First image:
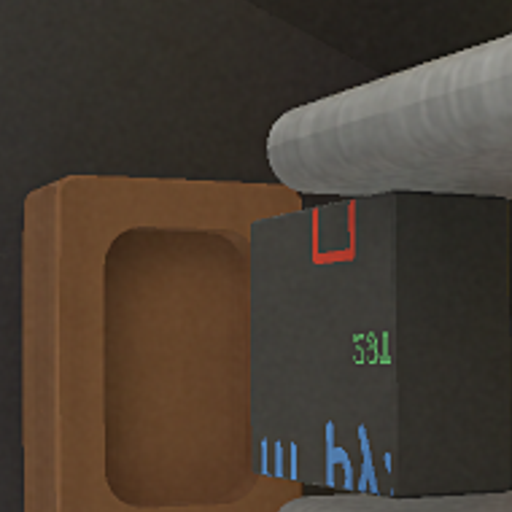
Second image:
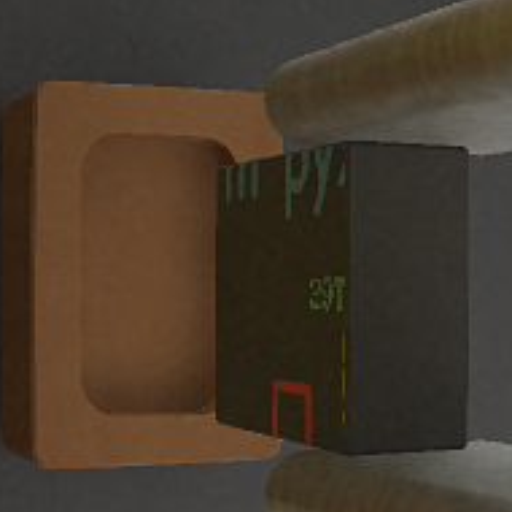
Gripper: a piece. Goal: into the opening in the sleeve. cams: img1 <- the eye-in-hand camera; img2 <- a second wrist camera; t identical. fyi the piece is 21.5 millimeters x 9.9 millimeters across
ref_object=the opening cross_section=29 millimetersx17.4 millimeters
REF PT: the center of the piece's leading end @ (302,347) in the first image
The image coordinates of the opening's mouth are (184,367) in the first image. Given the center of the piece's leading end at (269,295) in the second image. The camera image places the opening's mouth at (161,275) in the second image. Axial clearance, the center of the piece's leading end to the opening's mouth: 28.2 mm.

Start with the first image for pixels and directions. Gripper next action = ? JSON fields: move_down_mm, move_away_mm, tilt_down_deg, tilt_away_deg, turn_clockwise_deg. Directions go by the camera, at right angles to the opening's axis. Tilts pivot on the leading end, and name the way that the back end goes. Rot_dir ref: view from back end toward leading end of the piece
{"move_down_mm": 2.0, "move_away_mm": -0.2, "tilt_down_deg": 0, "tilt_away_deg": 0, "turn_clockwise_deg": 0}
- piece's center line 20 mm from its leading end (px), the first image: (421,344)
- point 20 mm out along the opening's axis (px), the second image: (235,272)
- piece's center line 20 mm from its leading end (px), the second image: (379,297)
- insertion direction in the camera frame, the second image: [-0.44, 0.00, 0.90]
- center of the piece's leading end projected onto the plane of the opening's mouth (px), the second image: (158,294)
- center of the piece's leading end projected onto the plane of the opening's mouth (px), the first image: (186,347)
